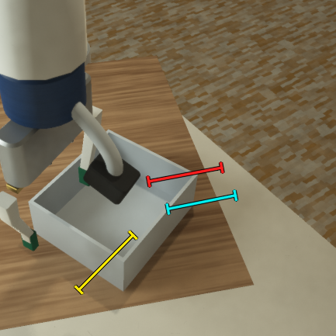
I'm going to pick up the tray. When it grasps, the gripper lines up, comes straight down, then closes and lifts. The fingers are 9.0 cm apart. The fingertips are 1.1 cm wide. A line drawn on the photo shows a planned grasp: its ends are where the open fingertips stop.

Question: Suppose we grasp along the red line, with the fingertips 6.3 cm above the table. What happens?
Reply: The fingers miss it, and close on air.
